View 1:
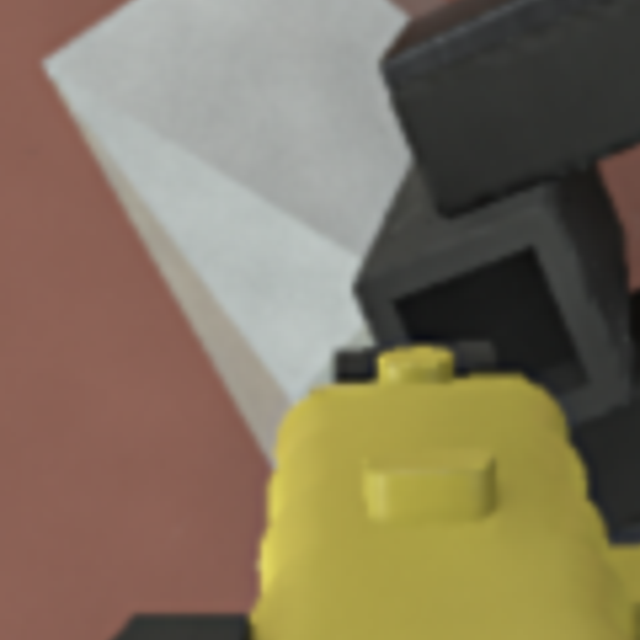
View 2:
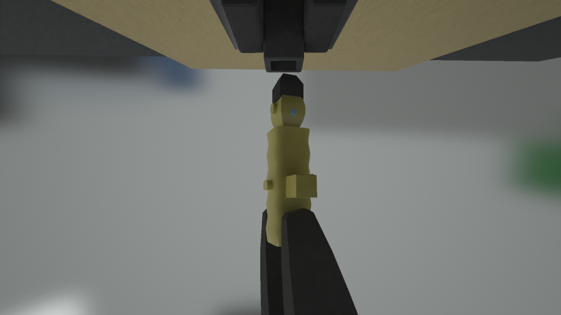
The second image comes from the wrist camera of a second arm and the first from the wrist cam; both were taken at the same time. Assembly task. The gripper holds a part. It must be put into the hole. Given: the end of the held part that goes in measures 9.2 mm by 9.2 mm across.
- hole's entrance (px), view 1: [491, 342]
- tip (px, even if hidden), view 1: [414, 404]
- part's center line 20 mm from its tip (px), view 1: [424, 503]
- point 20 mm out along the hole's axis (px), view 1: [470, 447]
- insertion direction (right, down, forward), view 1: [0.07, -0.16, 0.98]
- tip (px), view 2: [287, 77]
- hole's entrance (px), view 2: [283, 66]
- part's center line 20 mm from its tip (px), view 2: [287, 127]
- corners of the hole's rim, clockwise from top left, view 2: [270, 60], [297, 60], [296, 70], [271, 70]
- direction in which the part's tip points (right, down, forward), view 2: [0.00, -0.99, 0.17]
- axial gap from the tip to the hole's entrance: 2.3 mm
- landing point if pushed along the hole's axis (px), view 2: [287, 71]
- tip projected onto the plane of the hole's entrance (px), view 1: [417, 393]

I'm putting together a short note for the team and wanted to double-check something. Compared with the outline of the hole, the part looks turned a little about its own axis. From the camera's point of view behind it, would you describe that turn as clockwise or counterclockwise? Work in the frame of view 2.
Clockwise

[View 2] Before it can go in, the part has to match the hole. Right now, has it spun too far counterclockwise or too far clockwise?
clockwise

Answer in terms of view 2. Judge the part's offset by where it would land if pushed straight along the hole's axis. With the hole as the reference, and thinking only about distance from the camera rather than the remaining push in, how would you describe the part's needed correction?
Closer to the camera

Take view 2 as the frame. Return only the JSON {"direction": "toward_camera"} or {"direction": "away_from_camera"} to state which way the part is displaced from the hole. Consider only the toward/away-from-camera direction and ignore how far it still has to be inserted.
{"direction": "away_from_camera"}

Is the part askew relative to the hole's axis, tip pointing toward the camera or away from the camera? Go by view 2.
away

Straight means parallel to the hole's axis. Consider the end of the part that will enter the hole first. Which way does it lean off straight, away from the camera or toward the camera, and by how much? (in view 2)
Away from the camera, 7°

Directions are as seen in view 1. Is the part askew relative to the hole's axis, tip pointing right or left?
left

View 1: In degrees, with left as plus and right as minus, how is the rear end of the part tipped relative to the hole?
-6°
